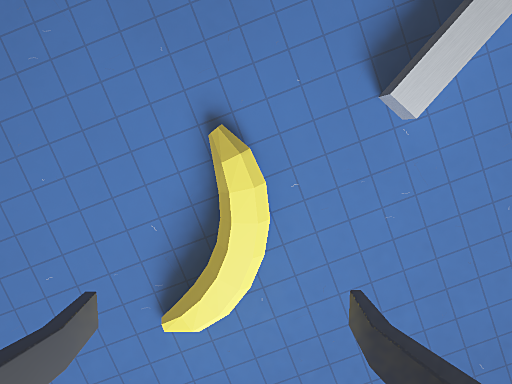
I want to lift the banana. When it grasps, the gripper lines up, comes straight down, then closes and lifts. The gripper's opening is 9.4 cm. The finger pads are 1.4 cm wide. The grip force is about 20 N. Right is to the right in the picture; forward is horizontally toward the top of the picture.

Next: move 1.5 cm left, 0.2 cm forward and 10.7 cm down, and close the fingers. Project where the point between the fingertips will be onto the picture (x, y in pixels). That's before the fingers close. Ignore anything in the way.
(211, 232)

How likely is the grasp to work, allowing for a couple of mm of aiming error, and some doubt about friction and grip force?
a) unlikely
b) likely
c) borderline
c

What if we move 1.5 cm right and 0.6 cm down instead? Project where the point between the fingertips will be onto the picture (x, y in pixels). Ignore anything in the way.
(263, 301)

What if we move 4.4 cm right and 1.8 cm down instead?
(330, 290)
